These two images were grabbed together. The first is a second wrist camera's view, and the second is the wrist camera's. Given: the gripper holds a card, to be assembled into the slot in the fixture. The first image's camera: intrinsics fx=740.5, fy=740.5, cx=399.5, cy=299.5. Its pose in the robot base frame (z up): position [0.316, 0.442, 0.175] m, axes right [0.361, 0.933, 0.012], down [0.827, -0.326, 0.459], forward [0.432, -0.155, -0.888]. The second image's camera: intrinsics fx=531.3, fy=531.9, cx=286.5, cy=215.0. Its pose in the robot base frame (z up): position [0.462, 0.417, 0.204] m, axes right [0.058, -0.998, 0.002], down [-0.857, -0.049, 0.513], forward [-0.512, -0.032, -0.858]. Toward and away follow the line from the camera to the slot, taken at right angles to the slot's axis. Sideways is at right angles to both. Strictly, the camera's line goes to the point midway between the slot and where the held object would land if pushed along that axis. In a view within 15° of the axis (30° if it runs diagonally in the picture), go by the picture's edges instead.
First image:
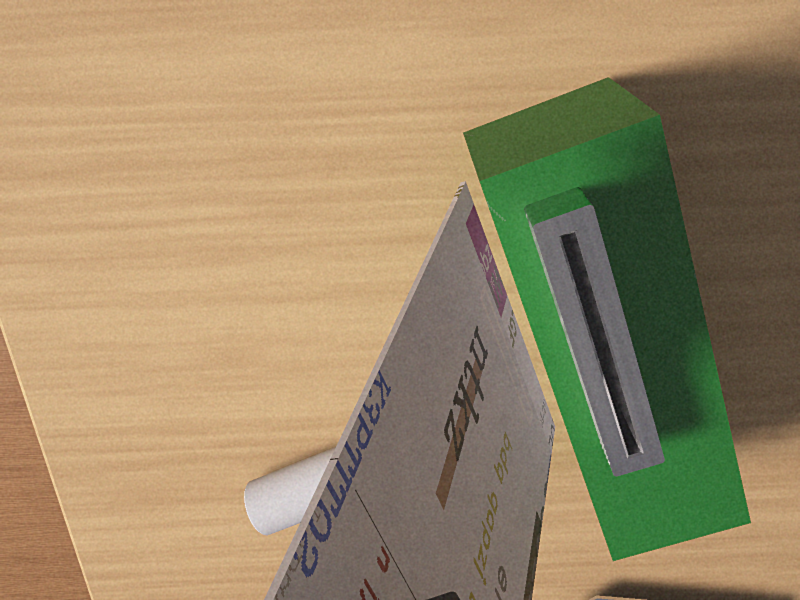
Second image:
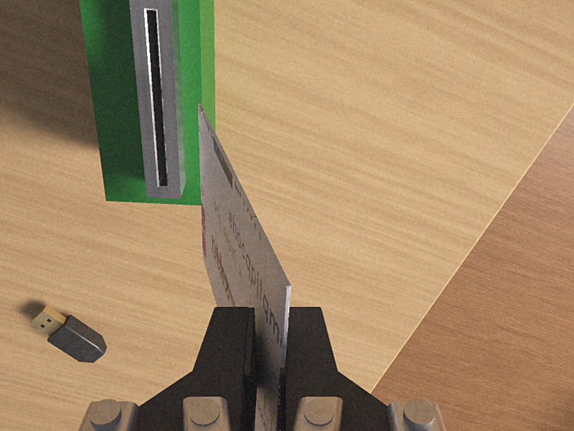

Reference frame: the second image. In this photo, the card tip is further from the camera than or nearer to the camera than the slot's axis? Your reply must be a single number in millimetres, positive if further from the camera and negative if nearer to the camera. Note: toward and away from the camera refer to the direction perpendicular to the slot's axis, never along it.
14.3
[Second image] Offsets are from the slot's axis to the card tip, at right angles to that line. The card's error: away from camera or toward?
Away from the camera.
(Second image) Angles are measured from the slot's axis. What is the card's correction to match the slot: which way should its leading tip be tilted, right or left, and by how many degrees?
Right, 16 degrees
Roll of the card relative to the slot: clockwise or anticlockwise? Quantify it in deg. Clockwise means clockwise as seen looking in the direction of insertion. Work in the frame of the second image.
0°
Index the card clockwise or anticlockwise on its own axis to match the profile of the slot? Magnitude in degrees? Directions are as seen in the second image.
0°
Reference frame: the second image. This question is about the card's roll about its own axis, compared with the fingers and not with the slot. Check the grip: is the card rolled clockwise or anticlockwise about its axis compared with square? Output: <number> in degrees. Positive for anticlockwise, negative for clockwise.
-3
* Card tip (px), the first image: (512, 314)
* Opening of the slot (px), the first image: (604, 354)
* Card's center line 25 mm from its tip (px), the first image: (489, 404)
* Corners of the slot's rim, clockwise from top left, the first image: (561, 237), (575, 232), (641, 453), (629, 456)
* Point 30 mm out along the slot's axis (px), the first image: (650, 447)
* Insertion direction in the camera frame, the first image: [-0.01, -0.46, 0.89]
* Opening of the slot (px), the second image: (157, 106)
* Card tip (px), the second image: (201, 187)
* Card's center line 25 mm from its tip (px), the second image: (216, 228)
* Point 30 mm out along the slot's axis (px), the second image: (133, 145)
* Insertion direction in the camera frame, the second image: [0.00, -0.51, 0.86]
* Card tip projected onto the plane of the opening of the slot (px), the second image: (206, 172)
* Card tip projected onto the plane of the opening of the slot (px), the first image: (504, 288)
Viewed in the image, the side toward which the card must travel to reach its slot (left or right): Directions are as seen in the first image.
Right
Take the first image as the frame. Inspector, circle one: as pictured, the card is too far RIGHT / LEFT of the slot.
Left
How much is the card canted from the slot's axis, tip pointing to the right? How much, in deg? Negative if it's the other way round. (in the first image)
17
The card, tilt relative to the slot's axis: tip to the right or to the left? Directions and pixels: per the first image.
Right
